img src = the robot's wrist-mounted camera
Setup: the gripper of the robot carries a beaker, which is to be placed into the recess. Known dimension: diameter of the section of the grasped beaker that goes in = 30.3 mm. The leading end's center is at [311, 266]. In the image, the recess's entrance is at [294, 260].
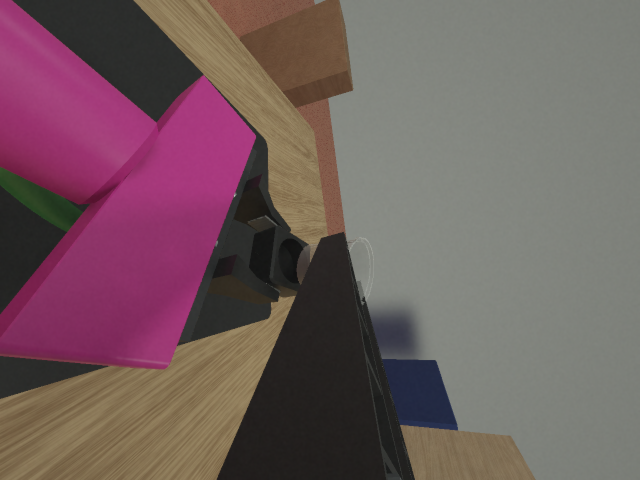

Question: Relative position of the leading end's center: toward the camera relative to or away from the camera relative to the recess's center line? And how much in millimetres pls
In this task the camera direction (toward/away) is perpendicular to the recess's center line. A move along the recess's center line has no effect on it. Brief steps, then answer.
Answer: Leading end at [311, 266], recess at [294, 260]
Gap along the axis ≈ 16.0 mm
Pushed straight in, it lands at [292, 271]
Its miss has a component of 3.7 px toward the camera
Scale that way ≈ 0.88 px/mm
Offset = 3.7 / 0.88 = 4.2 mm
Answer: toward, 4.2 mm
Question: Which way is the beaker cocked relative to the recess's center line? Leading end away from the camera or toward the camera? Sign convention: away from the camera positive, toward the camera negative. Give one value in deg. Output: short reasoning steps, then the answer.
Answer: Leading end at [311, 266]
30 mm back along its center line: [352, 271]
If it were straight, that would be at [351, 257]
The difference has a component of 1.4 px toward the camera
At about 0.68 px/mm, that's 1.4 / 0.68 = 2.1 mm
Its back end leans asin(2.1 / 30) = 4° that way, so its leading end points away from the camera
Answer: 4
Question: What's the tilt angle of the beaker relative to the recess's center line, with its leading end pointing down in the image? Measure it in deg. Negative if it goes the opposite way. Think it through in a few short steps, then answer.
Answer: Leading end at [311, 266]
30 mm back along its center line: [352, 271]
If it were straight, that would be at [351, 257]
The difference has a component of 13.3 px down in the image
At about 1.68 px/mm, that's 13.3 / 1.68 = 7.9 mm
Its back end leans asin(7.9 / 30) = 15° that way, so its leading end points up in the image
Answer: -15
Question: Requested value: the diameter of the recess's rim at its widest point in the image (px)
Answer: 46 px
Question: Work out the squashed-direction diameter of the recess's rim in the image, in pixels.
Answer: 28 px
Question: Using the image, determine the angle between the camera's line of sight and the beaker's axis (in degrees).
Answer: 54 degrees
